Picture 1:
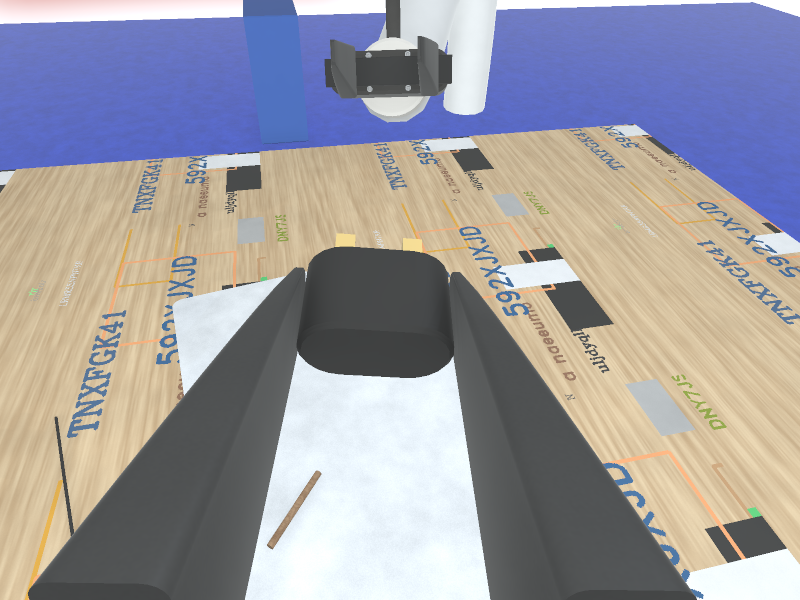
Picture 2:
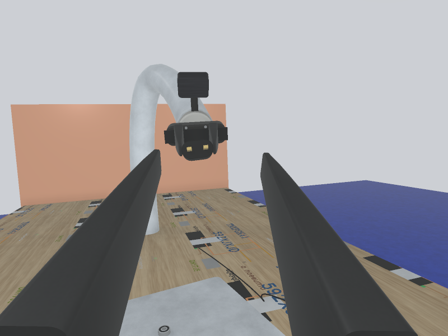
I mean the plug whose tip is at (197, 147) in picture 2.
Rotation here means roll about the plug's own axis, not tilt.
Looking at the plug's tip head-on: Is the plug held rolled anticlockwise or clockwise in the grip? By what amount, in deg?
3 degrees anticlockwise

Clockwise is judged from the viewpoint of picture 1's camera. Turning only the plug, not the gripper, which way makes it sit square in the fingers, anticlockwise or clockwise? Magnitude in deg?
3 degrees anticlockwise

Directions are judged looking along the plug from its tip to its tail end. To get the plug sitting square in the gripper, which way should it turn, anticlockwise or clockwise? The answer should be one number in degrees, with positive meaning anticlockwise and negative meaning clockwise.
-3
